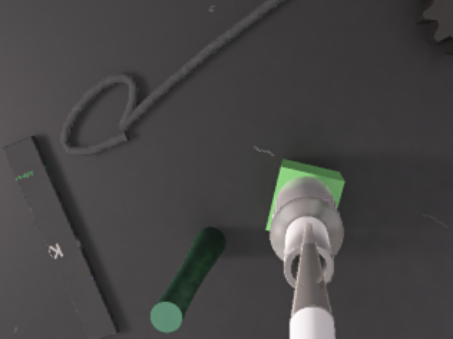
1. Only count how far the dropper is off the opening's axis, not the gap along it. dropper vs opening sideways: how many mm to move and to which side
1 mm, right

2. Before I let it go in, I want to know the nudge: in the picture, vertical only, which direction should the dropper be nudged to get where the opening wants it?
Down

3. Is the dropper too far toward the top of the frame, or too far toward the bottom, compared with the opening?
Too far toward the top

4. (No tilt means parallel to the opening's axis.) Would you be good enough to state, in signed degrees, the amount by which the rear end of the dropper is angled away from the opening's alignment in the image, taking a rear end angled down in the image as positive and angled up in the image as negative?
+18.0°

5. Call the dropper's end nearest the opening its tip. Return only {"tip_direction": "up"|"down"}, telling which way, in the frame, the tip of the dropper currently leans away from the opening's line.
{"tip_direction": "up"}
